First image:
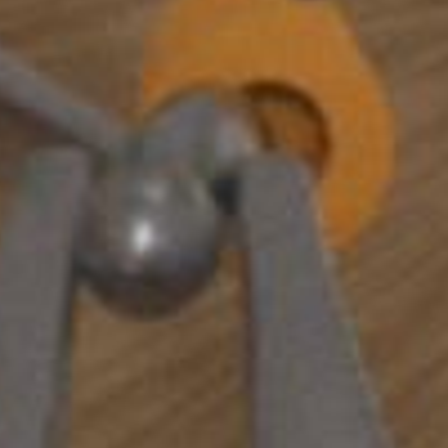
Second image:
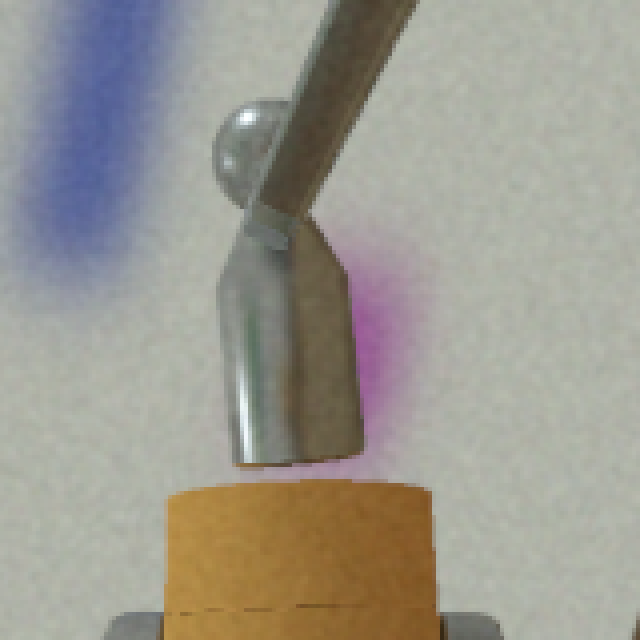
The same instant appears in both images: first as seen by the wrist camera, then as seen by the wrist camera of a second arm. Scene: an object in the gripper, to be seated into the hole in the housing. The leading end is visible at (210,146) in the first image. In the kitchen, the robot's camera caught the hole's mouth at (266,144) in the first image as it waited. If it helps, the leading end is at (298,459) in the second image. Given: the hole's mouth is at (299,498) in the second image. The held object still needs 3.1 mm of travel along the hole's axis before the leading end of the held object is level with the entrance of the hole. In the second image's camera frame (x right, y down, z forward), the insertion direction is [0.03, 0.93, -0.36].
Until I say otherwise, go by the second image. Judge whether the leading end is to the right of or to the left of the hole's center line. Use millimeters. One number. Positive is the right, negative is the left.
0

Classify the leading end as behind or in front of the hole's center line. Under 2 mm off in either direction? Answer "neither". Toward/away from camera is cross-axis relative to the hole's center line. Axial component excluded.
In front

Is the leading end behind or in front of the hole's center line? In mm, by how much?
6 mm in front

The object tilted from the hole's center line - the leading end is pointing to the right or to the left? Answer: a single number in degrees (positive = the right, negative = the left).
+4.2

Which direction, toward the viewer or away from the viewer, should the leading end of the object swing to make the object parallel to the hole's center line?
Toward

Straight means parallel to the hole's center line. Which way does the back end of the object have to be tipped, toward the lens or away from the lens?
Away from the lens
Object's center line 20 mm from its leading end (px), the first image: (174,199)
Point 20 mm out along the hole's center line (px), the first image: (284,221)
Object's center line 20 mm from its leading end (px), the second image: (280,264)
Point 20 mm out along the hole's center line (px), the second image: (295,315)
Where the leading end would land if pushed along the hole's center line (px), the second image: (299,490)
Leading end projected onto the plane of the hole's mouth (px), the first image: (209,136)
